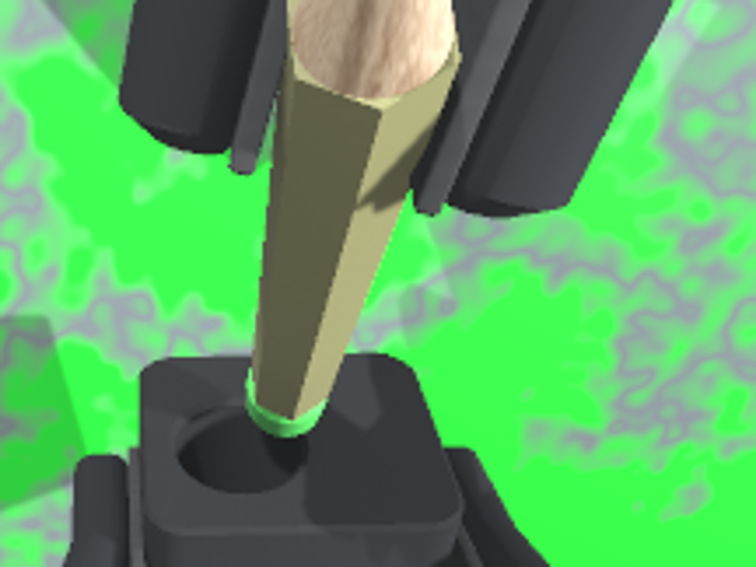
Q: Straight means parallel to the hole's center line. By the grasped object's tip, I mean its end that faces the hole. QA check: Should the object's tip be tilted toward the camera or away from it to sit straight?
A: The tip should be tilted 34° toward the camera.
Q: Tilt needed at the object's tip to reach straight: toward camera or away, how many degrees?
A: Toward, 34°
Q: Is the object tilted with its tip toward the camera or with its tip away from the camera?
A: It's tilted 34° with its tip away from the camera.
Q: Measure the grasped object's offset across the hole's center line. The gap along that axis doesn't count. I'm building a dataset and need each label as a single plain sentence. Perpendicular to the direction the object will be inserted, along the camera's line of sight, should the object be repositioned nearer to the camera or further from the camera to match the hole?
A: It should be repositioned nearer to the camera.
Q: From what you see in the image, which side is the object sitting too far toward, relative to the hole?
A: The right
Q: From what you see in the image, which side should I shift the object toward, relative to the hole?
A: The left
